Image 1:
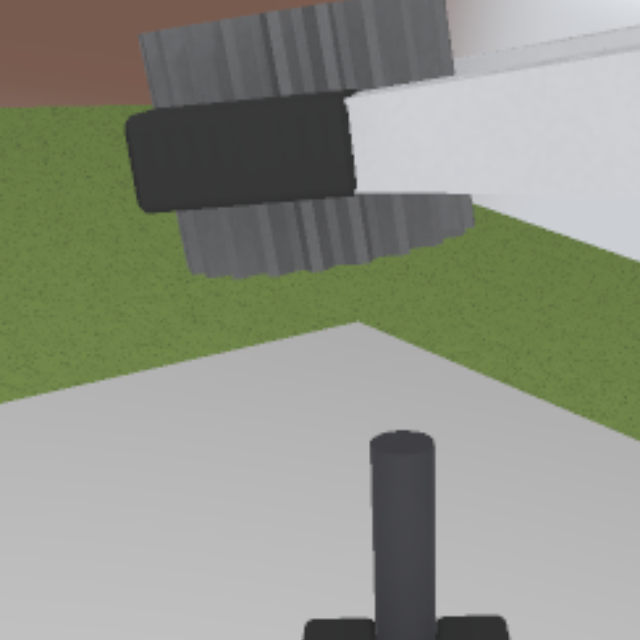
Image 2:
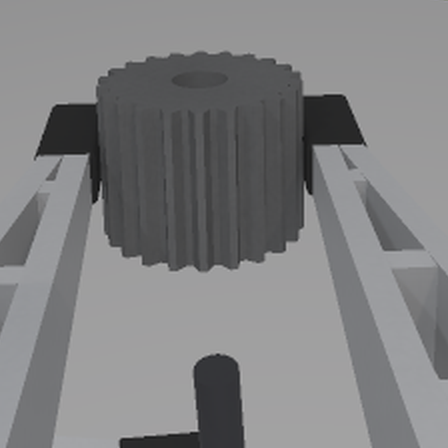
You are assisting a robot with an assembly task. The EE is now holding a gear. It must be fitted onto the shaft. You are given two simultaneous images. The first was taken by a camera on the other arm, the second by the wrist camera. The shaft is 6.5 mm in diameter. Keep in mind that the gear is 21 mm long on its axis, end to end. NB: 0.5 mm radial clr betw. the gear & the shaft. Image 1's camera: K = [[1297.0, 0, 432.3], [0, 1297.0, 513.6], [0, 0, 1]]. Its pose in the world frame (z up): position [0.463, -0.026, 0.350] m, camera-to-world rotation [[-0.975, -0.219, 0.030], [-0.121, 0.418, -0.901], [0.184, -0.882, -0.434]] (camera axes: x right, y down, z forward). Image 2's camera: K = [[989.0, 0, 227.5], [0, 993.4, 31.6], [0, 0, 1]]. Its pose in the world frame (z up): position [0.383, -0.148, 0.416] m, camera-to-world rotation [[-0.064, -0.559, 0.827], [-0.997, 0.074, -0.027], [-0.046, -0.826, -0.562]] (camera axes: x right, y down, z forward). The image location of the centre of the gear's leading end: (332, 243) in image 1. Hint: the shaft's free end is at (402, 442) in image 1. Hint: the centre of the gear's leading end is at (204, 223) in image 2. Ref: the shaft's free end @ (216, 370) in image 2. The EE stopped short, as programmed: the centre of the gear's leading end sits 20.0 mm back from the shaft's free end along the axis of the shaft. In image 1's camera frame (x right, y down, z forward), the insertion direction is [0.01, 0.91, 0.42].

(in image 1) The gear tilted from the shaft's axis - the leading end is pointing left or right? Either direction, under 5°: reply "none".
Right
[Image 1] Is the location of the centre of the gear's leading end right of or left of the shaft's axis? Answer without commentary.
Left
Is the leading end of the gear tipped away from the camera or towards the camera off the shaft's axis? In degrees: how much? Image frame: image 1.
4° towards
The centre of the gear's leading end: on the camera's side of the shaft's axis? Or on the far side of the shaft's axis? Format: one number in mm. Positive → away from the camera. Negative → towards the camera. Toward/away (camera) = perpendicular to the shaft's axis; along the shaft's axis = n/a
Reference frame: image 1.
1
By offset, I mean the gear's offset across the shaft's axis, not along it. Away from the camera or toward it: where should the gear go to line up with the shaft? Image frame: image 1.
Toward it
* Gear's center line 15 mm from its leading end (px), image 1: (303, 78)
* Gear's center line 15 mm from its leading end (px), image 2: (201, 121)
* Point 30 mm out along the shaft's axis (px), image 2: (200, 186)
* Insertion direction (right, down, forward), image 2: [0.06, 0.92, 0.39]
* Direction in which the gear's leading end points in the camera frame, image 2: [0.02, 0.97, 0.25]
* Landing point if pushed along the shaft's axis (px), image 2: (213, 339)
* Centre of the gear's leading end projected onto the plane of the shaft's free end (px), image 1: (340, 440)
